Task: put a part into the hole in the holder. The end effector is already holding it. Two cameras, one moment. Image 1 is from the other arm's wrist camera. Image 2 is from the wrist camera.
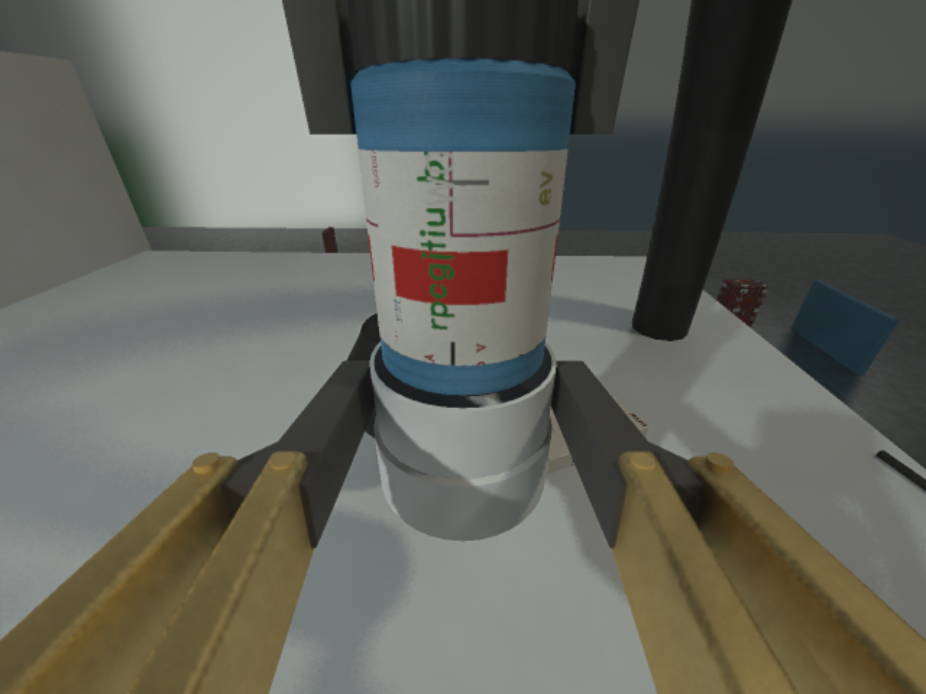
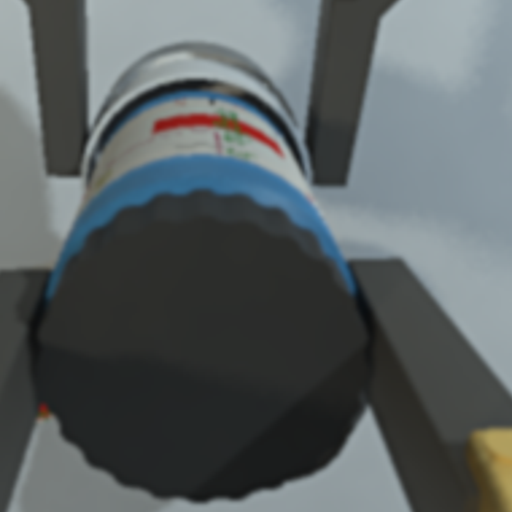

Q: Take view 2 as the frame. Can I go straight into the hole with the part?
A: Yes. It's lined up and straight, so slide it straight in.
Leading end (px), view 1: (462, 353)
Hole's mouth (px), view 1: (462, 353)
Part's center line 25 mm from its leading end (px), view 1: (462, 280)
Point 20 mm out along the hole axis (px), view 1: (462, 296)
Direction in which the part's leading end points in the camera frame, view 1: [0.00, 0.88, 0.48]
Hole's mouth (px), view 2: (195, 188)
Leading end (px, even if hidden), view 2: (195, 188)
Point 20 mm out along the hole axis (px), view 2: (196, 214)
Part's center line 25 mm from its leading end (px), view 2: (196, 222)
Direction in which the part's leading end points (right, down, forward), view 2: [0.03, -0.35, 0.94]
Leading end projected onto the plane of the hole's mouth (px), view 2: (195, 188)
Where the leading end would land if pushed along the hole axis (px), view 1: (462, 353)
